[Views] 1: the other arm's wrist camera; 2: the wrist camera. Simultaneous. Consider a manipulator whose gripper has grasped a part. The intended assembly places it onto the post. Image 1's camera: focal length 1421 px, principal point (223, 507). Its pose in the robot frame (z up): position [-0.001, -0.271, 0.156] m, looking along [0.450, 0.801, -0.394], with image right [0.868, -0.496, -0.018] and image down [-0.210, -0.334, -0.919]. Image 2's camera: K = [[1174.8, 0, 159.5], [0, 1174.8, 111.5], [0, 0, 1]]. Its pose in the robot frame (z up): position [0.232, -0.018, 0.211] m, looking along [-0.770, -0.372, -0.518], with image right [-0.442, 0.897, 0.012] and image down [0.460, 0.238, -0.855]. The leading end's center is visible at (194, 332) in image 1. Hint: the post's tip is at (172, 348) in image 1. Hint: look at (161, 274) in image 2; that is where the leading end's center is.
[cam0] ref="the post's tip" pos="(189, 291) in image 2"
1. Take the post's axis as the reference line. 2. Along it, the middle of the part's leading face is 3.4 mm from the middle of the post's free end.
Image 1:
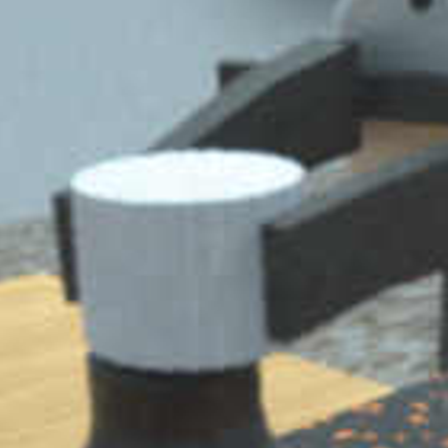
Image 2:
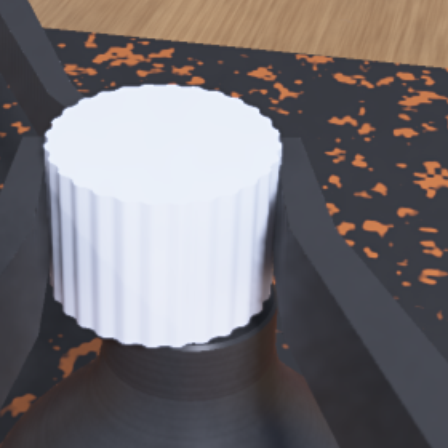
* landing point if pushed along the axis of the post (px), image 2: (161, 292)
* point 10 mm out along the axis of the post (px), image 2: (189, 238)
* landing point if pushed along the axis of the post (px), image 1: (195, 353)
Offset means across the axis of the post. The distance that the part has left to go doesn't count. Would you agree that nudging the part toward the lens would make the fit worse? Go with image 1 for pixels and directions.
Yes
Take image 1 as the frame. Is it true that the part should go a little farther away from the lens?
Yes
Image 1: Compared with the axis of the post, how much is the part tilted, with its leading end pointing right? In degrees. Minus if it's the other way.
-1
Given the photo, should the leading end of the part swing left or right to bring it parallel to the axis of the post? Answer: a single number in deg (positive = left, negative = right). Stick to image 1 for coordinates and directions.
-1
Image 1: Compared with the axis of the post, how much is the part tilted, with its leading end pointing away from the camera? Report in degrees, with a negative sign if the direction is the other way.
-2
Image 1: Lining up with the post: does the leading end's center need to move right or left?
left
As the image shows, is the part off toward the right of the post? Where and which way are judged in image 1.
Yes
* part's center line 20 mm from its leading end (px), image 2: (162, 165)
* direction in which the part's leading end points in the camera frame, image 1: [0.04, 0.91, 0.42]
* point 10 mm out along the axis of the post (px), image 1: (168, 288)
